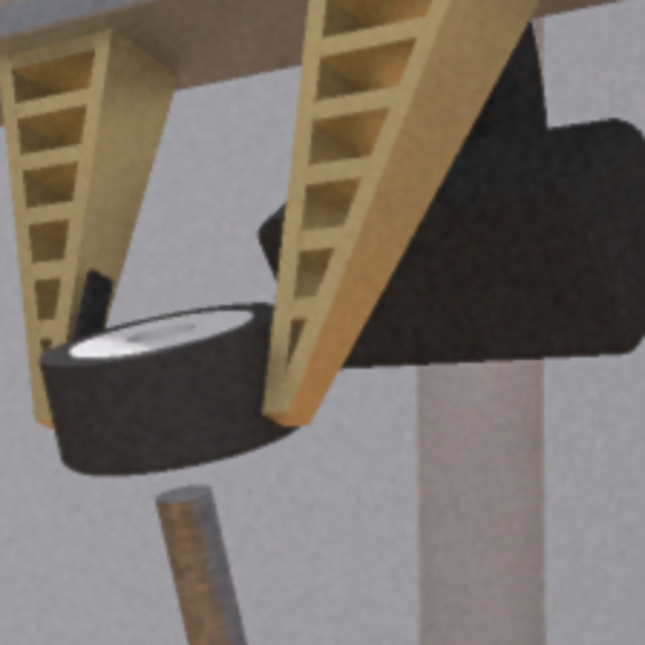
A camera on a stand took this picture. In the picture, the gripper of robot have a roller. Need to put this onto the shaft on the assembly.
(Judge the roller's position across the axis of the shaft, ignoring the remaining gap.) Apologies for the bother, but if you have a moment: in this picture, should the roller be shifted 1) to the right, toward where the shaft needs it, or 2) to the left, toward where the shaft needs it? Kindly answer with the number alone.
2
